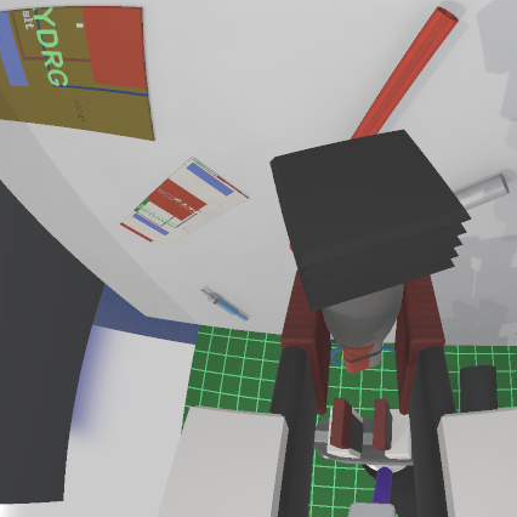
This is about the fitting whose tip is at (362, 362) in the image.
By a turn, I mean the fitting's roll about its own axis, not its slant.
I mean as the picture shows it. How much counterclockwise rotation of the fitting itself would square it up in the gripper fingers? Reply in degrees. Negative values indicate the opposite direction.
-20

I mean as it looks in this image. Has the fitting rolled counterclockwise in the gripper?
Yes
